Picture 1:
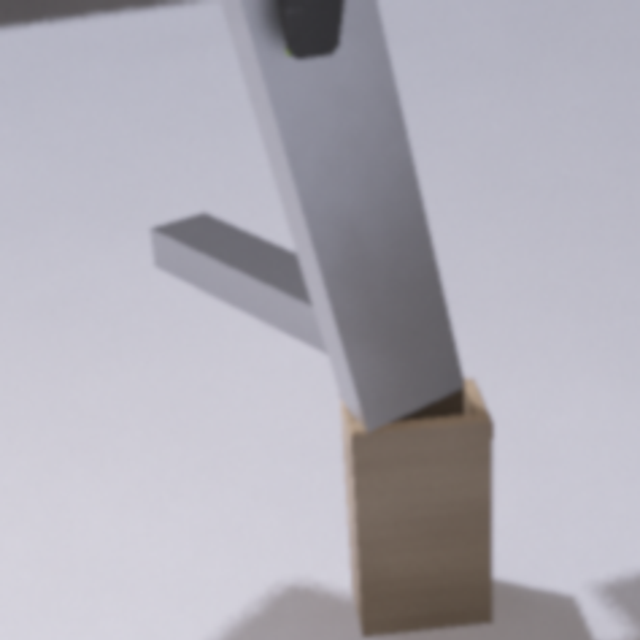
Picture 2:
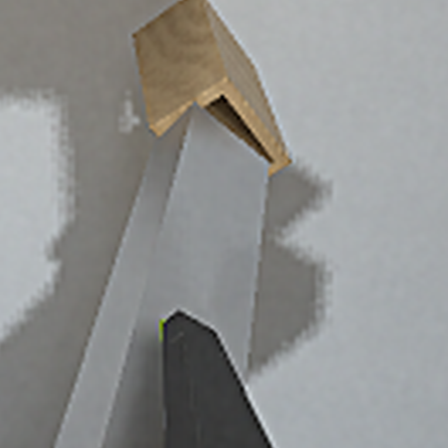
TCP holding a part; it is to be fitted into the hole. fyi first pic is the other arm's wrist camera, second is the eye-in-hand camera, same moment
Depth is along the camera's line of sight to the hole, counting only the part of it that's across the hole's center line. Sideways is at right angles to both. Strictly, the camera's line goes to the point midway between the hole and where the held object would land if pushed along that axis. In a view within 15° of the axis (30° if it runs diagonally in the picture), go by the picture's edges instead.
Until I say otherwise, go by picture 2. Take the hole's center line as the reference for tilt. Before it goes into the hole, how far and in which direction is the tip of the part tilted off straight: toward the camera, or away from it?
9° away from the camera

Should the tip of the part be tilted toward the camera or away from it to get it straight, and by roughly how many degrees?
Toward the camera, 9°

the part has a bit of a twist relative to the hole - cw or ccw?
ccw

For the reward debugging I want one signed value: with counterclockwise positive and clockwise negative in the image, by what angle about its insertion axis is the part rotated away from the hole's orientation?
15°

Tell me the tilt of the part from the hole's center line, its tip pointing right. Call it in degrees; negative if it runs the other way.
12

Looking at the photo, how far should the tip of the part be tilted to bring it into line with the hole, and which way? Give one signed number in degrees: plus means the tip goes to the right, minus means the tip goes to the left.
-12°

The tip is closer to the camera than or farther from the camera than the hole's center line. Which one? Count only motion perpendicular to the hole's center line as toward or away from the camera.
Closer

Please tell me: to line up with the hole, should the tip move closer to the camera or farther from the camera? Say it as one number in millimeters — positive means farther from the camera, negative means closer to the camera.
1.3
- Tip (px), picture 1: (403, 393)
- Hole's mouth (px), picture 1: (414, 404)
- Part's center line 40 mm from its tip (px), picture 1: (337, 149)
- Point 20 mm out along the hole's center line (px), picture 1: (410, 277)
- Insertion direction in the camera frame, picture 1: [0.05, 0.81, 0.58]
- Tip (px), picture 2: (211, 151)
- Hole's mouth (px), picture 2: (221, 146)
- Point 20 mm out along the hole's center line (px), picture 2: (241, 216)
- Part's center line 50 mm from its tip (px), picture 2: (170, 337)
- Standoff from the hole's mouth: 2.5 mm
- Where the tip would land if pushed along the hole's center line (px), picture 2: (209, 143)
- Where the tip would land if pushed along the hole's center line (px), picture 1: (403, 409)
